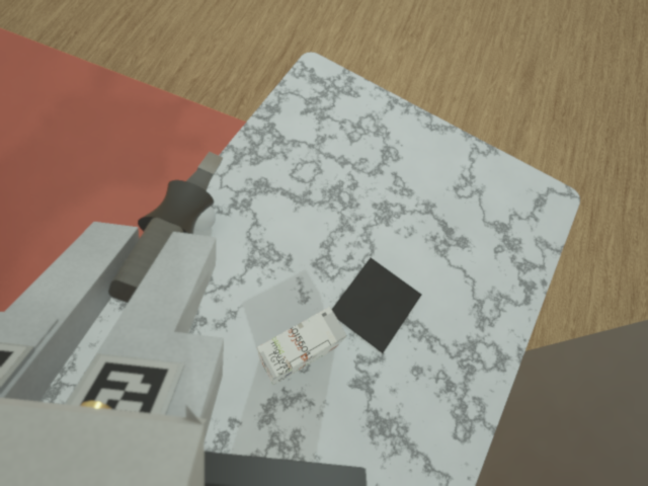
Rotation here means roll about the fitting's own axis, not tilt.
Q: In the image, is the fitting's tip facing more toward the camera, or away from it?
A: away
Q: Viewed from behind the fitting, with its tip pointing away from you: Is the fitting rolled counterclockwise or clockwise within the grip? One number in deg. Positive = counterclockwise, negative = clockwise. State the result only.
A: -18
